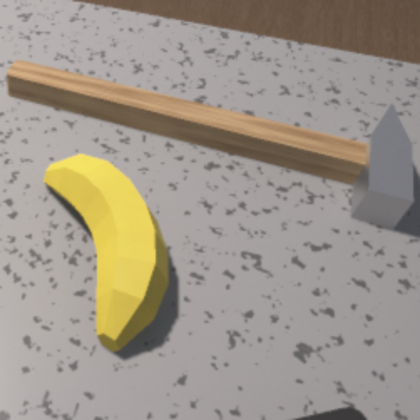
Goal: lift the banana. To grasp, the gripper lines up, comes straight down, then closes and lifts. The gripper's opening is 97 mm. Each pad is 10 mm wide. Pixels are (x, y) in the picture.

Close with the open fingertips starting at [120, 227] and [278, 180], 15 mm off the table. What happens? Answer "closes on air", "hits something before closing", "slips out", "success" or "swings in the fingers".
hits something before closing
